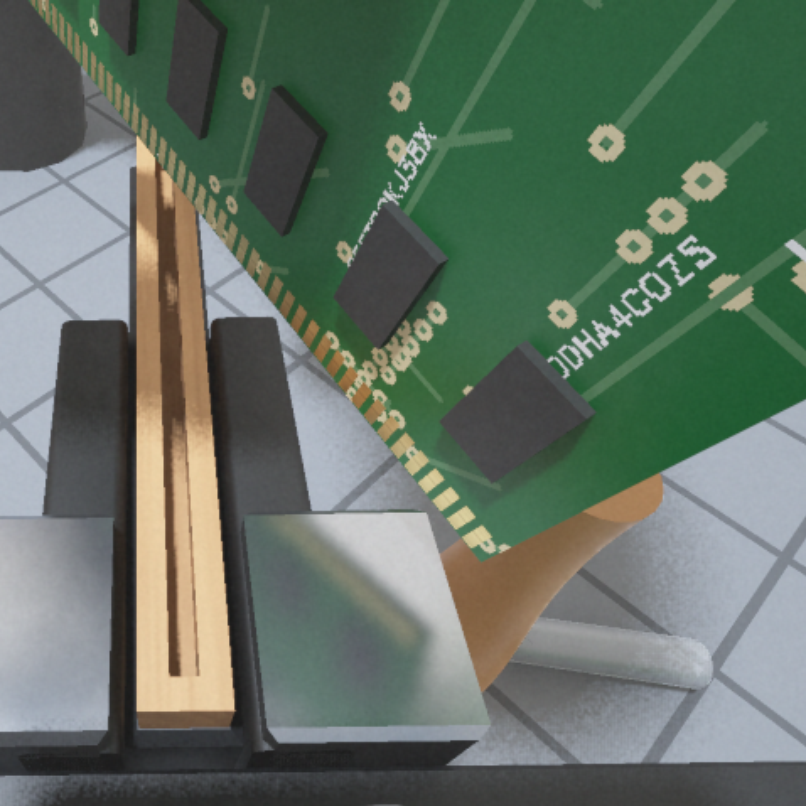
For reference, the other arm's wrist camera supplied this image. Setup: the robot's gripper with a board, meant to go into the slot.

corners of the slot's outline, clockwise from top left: (154, 144), (171, 143), (199, 666), (168, 666)
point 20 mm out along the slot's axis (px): (172, 207)
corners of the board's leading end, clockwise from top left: (33, 8), (44, 5), (475, 533), (463, 542)

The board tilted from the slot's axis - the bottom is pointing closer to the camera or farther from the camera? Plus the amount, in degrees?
farther, 9°

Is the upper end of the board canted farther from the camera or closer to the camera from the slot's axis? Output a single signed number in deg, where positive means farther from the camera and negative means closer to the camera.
-9

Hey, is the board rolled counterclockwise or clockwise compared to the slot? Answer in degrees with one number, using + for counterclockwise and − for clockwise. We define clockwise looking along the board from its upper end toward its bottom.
31
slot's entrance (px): (170, 331)
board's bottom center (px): (212, 221)

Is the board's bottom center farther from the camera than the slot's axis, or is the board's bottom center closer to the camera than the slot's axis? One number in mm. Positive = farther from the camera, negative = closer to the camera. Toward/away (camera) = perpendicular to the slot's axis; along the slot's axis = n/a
-0.4
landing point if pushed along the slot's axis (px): (205, 334)
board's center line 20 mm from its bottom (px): (250, 61)
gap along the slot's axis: 18.6 mm

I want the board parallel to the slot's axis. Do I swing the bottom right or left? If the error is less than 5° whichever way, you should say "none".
right

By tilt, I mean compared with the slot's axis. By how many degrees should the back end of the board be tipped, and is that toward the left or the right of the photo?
6°, toward the left.
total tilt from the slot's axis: 11°
